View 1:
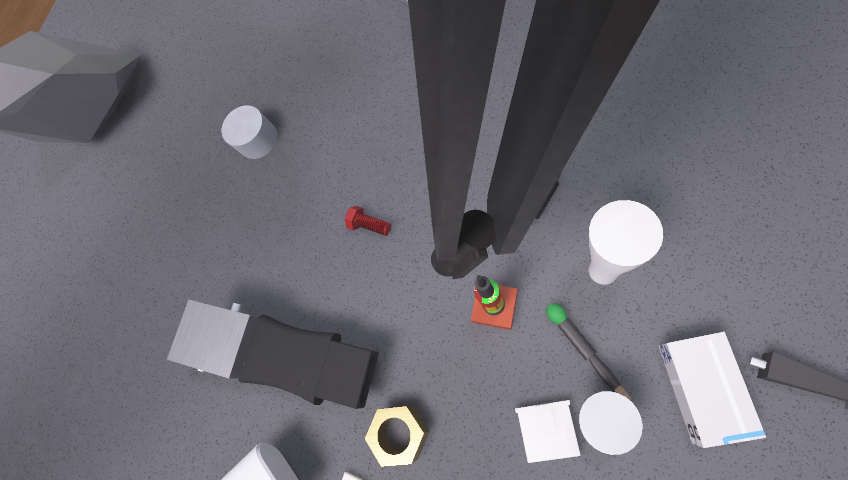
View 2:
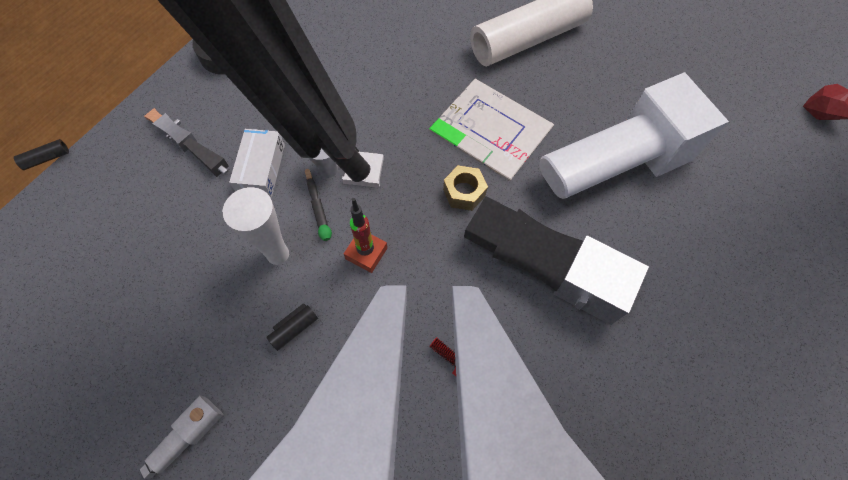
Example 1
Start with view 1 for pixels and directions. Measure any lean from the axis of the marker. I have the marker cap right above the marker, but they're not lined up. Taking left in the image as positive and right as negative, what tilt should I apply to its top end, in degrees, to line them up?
26°

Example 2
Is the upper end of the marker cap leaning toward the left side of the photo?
No

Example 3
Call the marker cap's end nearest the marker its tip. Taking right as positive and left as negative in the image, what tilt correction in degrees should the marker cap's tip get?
26°

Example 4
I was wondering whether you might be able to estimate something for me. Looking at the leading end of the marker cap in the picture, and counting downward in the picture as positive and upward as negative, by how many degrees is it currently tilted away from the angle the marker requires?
+2°

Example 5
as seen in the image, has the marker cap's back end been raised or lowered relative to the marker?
it's been raised.

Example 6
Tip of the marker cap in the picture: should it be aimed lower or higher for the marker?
higher

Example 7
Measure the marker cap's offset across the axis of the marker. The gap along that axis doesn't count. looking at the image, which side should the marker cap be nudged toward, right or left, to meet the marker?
right

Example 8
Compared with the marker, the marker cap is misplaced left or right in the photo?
Left

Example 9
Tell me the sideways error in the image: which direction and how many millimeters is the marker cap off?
Left, 7.0 mm
